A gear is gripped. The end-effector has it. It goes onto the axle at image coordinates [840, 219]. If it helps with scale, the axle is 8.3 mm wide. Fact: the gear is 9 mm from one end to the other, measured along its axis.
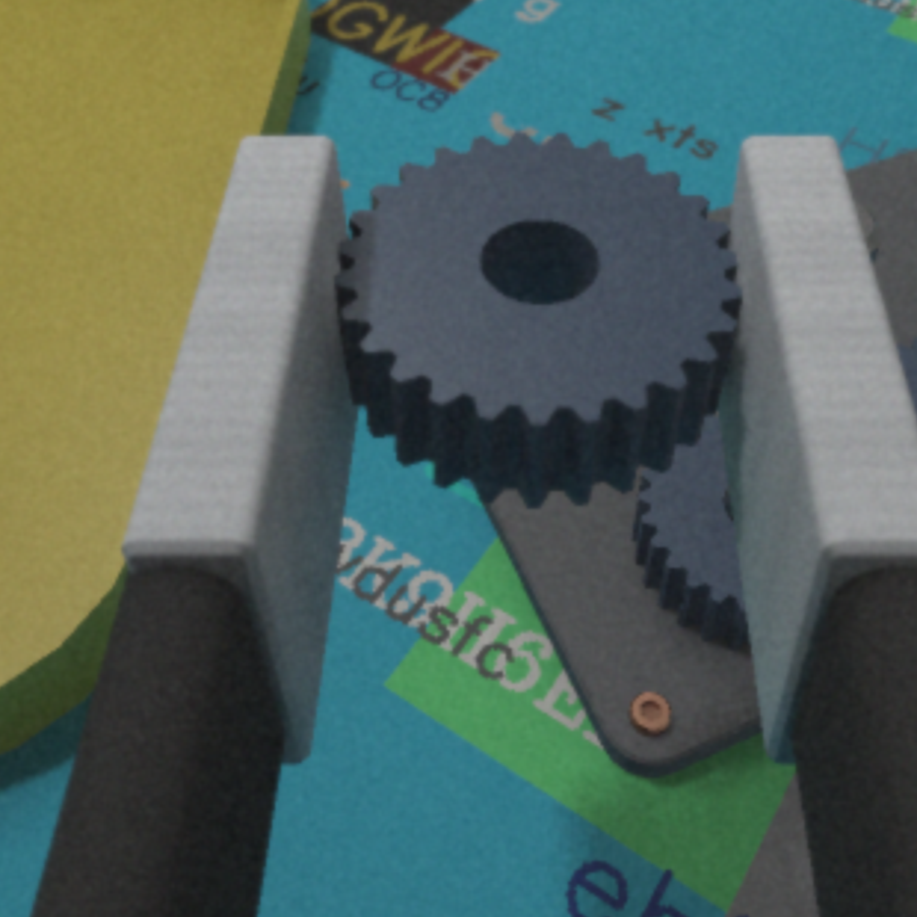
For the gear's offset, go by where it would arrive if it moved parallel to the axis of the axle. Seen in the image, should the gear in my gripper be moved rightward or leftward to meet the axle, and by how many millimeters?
Rightward, 23.4 mm
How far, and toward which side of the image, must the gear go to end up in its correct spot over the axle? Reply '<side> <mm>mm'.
right 23.4mm
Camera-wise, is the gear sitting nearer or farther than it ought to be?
nearer
